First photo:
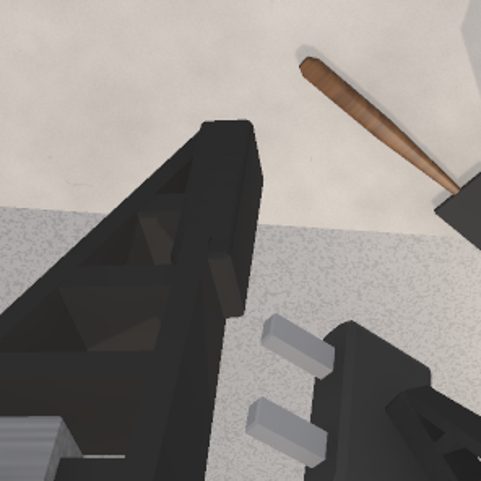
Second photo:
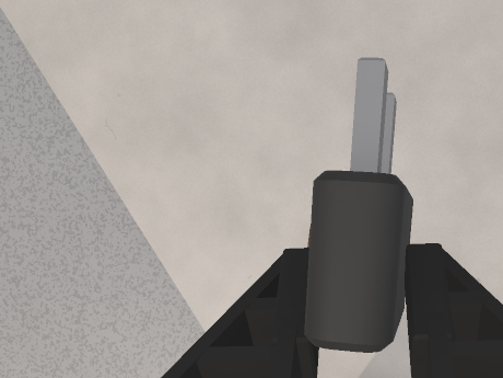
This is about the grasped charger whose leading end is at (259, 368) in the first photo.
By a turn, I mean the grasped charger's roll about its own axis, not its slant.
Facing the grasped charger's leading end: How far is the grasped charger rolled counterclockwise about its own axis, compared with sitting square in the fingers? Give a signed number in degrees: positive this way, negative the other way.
-5
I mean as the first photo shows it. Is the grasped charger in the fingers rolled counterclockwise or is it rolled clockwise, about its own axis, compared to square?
clockwise
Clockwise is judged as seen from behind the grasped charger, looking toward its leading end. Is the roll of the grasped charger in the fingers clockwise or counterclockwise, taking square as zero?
counterclockwise
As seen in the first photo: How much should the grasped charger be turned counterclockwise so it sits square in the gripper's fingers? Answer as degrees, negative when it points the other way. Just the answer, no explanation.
5
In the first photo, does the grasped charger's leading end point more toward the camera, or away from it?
toward
